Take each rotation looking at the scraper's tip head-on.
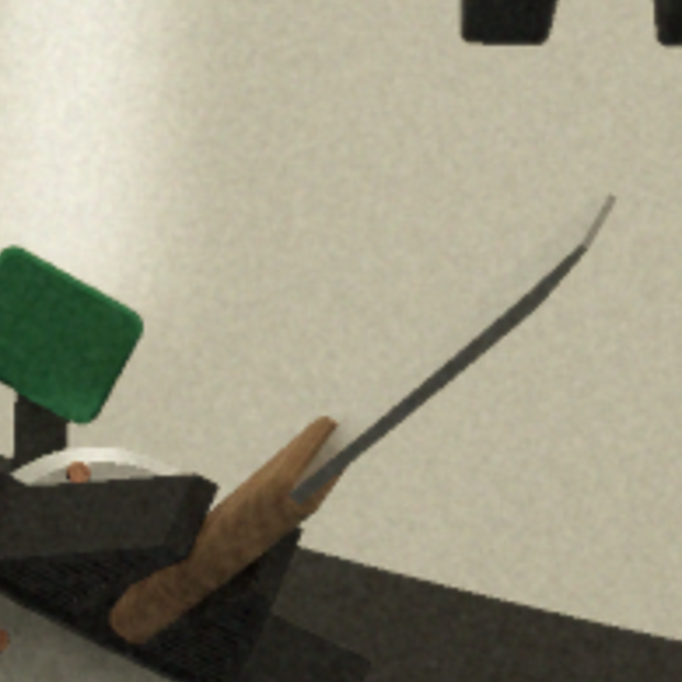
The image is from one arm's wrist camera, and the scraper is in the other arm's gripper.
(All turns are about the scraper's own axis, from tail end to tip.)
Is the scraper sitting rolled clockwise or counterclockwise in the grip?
clockwise
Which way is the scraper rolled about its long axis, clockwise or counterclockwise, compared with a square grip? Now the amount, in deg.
clockwise, 15°
